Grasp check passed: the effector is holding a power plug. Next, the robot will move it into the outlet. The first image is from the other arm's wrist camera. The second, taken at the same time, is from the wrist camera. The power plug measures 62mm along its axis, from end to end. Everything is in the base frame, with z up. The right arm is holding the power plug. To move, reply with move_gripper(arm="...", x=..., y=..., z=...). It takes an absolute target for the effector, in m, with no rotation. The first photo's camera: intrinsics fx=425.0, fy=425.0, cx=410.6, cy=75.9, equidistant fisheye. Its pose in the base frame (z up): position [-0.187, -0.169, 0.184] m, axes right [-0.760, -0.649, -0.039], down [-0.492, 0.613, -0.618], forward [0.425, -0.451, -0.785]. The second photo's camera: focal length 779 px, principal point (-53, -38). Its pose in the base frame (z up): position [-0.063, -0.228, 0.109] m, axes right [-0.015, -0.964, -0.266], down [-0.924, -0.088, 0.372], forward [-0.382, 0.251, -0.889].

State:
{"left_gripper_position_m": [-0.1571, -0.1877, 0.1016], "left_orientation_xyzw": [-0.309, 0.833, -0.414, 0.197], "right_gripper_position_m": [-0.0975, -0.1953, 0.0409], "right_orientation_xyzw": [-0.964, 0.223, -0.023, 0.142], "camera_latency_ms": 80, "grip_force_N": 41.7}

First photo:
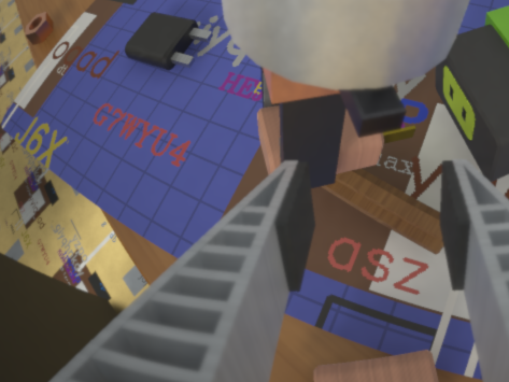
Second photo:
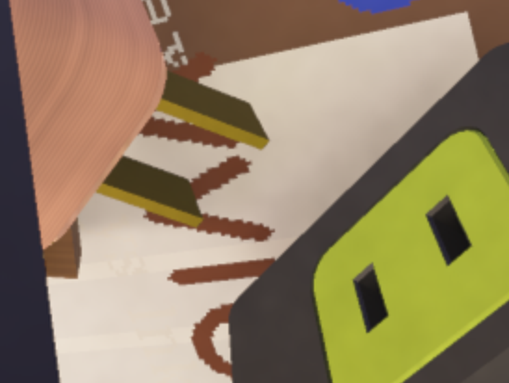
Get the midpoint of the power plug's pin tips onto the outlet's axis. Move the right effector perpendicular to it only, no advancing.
move_gripper(arm="right", x=-0.0974, y=-0.1954, z=0.0395)
